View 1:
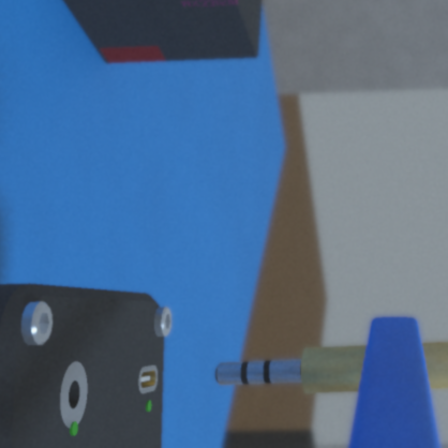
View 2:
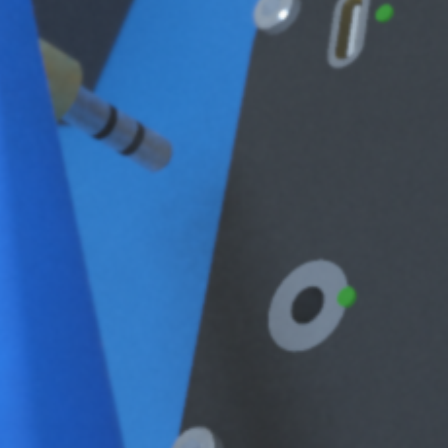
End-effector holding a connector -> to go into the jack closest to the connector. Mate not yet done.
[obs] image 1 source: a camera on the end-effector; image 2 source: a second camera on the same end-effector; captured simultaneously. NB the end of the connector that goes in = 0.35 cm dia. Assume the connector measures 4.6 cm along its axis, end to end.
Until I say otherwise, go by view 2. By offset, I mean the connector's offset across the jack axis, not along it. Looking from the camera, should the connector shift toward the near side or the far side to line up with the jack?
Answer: Near side
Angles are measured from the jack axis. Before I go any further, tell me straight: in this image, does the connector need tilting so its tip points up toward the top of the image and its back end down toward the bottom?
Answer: No
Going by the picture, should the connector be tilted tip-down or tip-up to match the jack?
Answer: tip-down
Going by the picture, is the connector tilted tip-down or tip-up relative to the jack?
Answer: tip-up
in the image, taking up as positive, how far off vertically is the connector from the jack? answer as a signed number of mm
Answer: +3.5 mm
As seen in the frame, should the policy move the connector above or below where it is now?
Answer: Below
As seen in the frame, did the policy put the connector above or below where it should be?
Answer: Above
